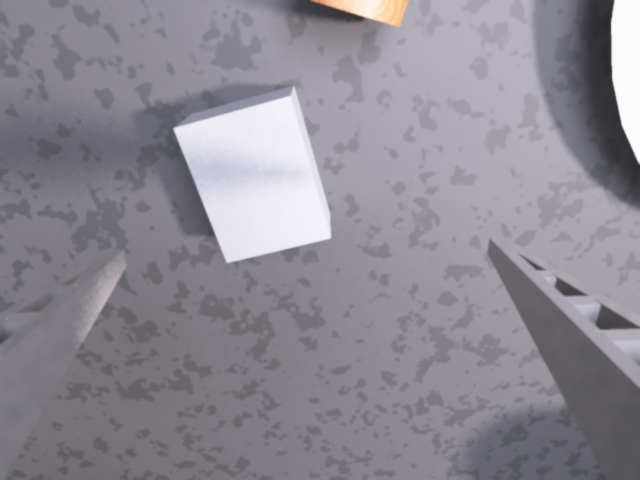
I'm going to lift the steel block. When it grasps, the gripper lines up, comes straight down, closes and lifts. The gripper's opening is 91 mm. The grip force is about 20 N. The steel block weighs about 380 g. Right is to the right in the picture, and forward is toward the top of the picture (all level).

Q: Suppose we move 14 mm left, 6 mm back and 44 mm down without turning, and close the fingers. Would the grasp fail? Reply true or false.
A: true

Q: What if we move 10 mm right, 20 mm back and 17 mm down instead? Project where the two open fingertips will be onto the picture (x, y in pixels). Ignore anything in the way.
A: (191, 289) and (495, 280)

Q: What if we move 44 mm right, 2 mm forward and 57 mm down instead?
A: (307, 176) and (565, 167)

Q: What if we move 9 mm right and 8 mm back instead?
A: (166, 282) and (520, 272)
